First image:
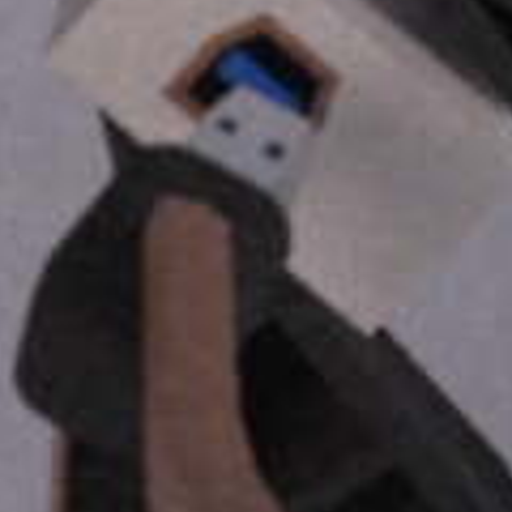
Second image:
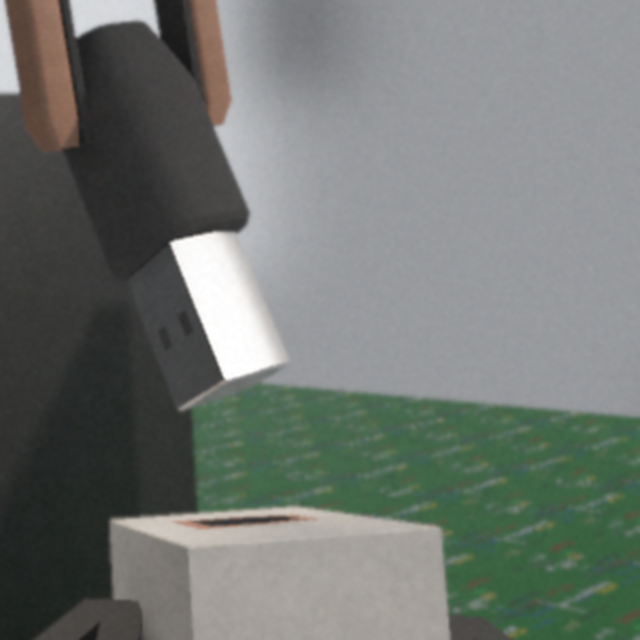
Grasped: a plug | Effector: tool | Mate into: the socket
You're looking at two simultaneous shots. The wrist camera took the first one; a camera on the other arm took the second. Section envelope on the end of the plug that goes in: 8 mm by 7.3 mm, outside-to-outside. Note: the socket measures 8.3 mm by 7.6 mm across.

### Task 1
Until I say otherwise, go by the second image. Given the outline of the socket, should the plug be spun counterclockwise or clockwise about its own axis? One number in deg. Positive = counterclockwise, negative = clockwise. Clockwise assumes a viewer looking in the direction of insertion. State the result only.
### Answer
-19

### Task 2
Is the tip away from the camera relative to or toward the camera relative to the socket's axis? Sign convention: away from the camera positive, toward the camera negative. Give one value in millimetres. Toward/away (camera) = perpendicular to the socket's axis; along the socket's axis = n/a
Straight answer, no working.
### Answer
0.0

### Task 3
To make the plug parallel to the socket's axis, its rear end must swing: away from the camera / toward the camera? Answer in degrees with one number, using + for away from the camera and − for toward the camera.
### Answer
-5

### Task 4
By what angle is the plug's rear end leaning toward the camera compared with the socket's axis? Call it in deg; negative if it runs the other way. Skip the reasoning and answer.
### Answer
-5

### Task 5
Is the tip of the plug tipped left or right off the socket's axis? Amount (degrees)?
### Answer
right, 18°

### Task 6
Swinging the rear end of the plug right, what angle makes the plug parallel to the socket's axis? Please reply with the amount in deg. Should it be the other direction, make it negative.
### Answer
18

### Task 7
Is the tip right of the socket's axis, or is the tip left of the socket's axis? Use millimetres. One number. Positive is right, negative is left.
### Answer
0.0
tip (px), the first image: (258, 144)
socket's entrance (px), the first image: (258, 91)
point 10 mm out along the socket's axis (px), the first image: (257, 140)
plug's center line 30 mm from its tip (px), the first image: (95, 373)
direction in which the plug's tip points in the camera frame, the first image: [0.37, -0.27, 0.89]
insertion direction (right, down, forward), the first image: [0.06, -0.18, 0.98]
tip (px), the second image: (238, 386)
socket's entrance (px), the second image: (246, 521)
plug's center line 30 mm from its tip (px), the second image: (105, 61)
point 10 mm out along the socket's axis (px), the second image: (238, 394)
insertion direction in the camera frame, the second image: [0.06, 0.99, -0.13]
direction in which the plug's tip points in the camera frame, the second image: [0.37, 0.91, -0.22]
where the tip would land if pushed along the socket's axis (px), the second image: (246, 521)
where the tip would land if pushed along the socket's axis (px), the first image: (259, 91)
